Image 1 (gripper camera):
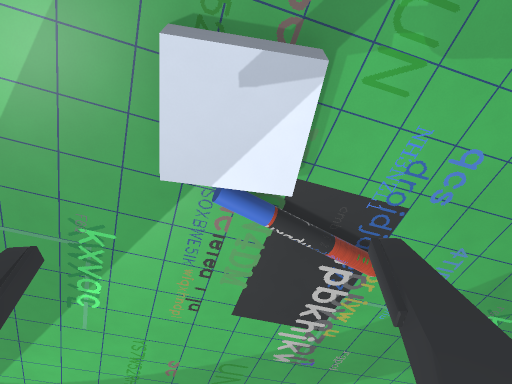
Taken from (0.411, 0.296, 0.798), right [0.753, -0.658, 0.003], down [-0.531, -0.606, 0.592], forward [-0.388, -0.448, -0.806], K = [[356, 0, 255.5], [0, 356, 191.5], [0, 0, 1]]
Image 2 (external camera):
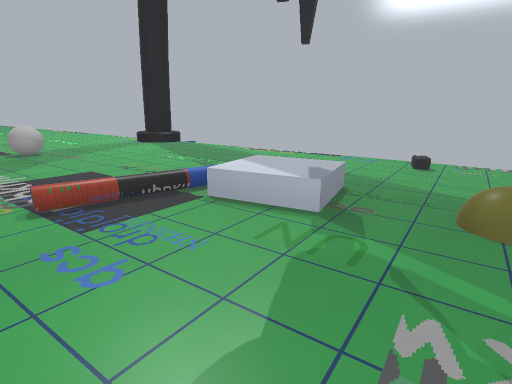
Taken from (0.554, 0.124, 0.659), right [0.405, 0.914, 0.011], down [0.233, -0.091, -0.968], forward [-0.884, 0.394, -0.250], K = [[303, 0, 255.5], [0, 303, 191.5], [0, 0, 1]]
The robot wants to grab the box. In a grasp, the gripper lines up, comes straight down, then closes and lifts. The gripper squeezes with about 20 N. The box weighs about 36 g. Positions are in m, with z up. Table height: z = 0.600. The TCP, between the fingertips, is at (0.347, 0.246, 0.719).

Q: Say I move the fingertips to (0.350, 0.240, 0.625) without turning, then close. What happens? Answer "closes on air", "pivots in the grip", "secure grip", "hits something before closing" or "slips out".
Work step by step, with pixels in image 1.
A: Open fingertips: (141, 127) and (333, 121)
Their height above the table: 0.025 m
Way in: clear.
Between the pads: nothing. They close 0.004 m short of it.
Answer: closes on air
